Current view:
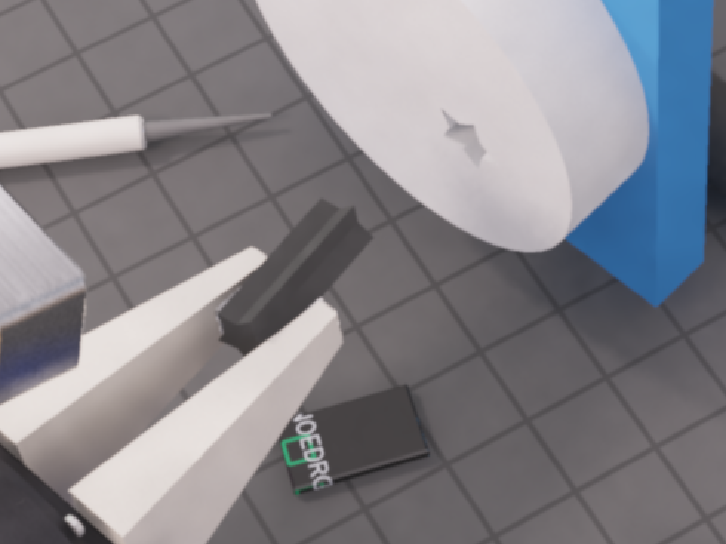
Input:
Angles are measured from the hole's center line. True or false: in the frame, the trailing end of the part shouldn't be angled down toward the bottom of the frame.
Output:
True
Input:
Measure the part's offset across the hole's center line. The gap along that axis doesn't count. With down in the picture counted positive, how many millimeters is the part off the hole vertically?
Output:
-4.9 mm
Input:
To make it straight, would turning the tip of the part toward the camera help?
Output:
Yes
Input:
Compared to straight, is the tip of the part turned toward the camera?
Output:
No
